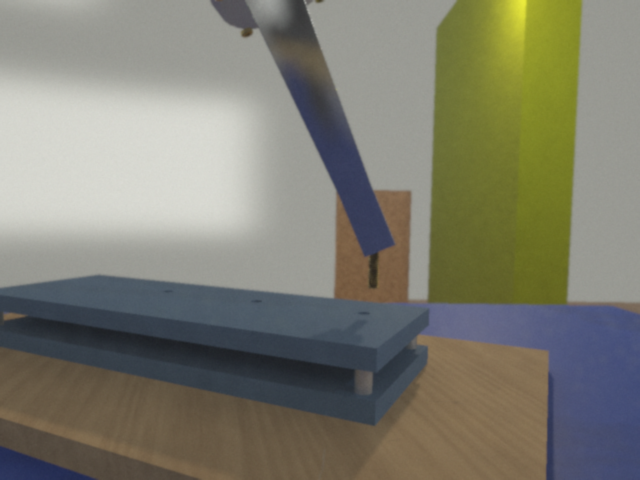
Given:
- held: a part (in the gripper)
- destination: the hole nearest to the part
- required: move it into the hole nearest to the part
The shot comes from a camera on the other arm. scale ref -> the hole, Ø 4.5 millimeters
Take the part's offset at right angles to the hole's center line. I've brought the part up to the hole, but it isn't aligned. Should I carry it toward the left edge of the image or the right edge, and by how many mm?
The left edge, 3 mm

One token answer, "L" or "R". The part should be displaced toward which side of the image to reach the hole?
L
